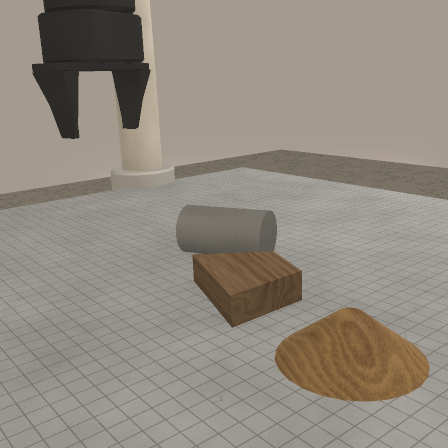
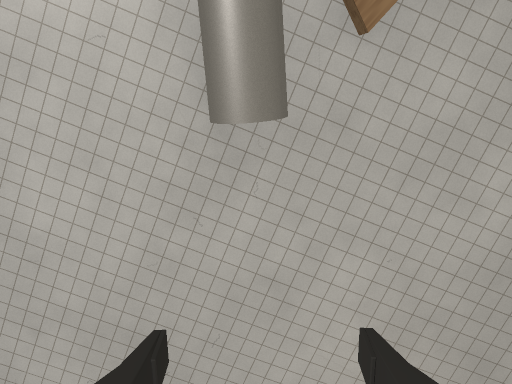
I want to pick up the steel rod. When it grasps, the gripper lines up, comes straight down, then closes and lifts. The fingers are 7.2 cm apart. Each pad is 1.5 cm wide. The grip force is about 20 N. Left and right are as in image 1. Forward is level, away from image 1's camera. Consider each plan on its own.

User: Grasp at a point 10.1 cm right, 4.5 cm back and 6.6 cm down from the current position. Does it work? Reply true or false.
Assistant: false

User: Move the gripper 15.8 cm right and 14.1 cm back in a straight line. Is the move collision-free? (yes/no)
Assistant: yes

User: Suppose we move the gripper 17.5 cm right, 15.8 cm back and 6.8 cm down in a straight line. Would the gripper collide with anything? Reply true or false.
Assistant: false

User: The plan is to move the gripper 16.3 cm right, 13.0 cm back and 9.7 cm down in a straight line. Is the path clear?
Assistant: No
